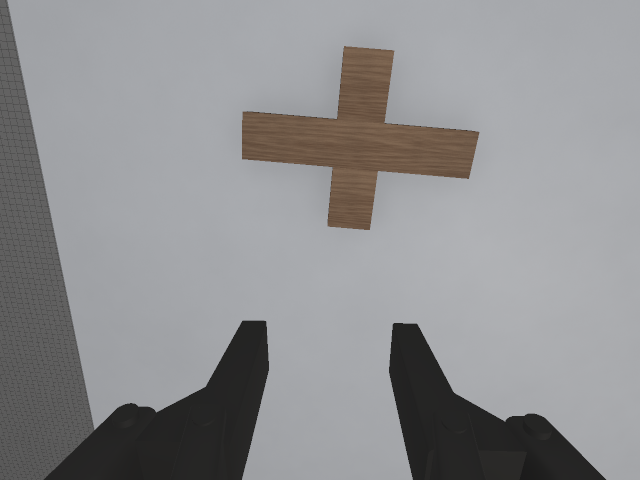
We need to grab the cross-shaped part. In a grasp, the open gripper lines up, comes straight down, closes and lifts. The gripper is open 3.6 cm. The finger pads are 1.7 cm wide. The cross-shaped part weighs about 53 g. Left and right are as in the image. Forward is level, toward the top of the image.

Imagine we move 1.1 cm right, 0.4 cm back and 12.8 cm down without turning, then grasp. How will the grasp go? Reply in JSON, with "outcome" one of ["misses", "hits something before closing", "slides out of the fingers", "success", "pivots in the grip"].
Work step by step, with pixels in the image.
Open fingertips: (319, 226) and (375, 227)
Their height above the table: 2.0 cm
Way in: clear.
Between the pads: nothing. They close 0.6 cm short of it.
Answer: {"outcome": "misses"}

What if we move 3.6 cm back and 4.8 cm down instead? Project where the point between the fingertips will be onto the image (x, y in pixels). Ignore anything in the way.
(329, 346)

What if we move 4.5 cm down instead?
(329, 278)
